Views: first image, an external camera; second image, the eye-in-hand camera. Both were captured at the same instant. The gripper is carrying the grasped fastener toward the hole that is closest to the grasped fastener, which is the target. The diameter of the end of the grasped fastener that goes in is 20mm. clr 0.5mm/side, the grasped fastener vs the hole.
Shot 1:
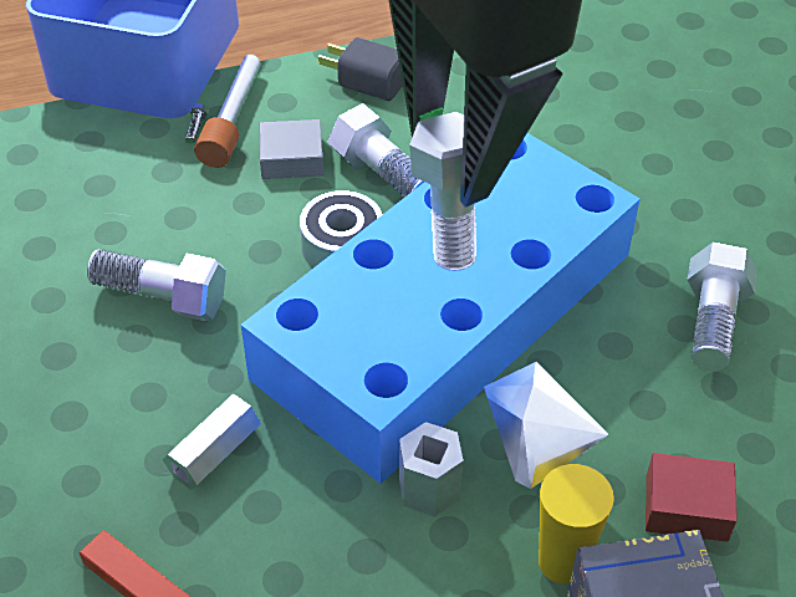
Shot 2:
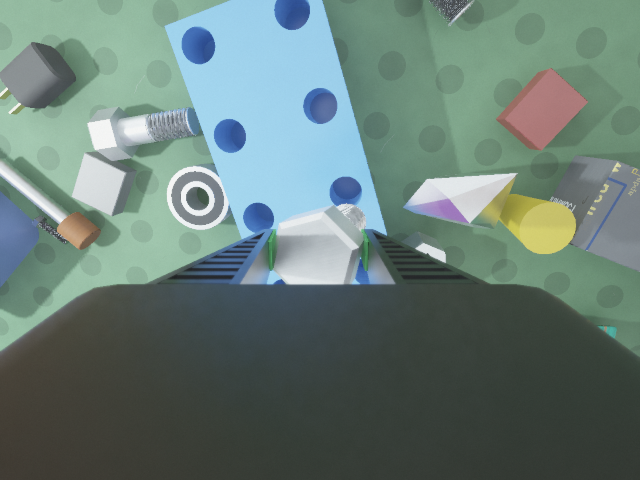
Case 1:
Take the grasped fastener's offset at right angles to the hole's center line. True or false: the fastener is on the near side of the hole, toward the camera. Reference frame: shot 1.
True
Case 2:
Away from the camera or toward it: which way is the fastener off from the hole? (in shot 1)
toward
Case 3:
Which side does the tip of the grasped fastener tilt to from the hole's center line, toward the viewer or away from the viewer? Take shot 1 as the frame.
Toward
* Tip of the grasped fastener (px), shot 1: [455, 258]
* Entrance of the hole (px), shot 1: [461, 314]
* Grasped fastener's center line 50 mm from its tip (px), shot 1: [451, 169]
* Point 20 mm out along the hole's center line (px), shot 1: [463, 287]
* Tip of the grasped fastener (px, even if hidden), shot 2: [348, 221]
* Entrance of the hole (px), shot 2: [345, 192]
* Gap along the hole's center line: 0.0484 m
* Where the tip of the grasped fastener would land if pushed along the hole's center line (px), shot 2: [350, 204]
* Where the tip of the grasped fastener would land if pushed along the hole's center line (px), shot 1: [451, 324]
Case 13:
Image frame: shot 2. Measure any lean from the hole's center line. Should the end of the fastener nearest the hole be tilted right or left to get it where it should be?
left
